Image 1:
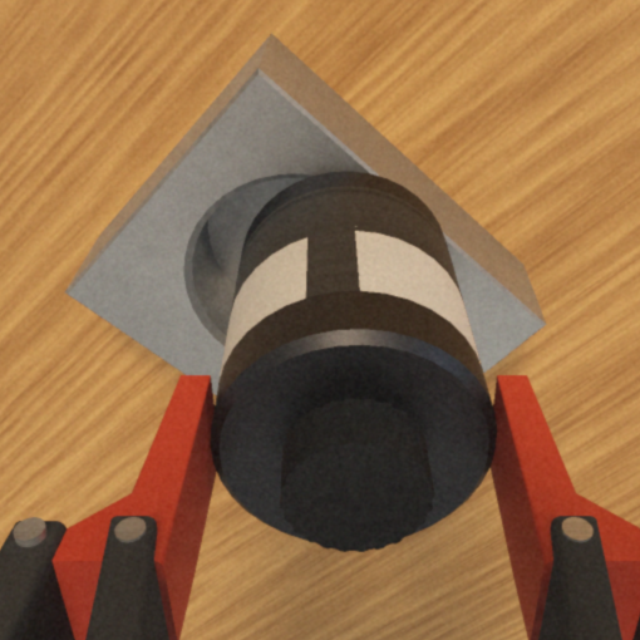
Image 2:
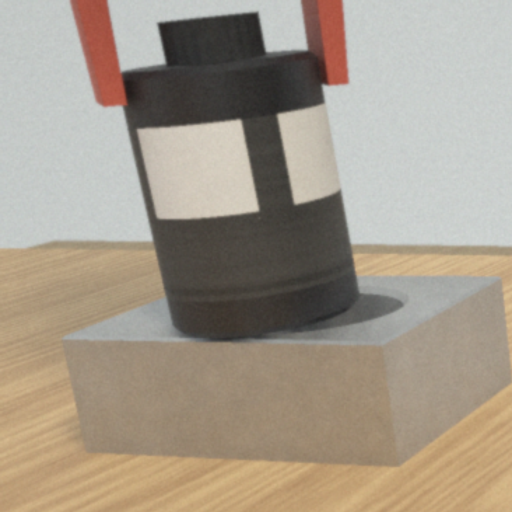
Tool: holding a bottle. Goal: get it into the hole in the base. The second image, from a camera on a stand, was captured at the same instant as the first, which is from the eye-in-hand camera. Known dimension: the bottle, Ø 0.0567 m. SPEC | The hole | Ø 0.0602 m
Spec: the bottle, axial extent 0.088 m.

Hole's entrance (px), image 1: (298, 280)
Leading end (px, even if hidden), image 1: (344, 264)
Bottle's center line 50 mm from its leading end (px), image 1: (350, 374)
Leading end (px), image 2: (268, 315)
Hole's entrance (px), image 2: (307, 308)
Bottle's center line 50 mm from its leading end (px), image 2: (235, 150)
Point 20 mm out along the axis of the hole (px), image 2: (297, 245)
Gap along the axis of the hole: 1.2 mm
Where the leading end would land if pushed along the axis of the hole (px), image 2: (269, 318)
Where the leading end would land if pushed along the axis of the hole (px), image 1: (344, 262)

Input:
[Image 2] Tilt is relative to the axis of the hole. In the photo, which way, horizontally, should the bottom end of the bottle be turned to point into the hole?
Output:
Left

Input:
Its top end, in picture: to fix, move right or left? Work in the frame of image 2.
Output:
right

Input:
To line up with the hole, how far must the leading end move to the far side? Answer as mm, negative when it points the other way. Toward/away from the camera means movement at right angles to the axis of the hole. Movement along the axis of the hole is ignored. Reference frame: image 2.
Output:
8.2

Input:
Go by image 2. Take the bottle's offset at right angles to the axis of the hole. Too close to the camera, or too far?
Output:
Too close.

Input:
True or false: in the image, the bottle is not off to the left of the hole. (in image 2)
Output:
False

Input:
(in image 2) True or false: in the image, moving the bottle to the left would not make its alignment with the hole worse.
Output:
False
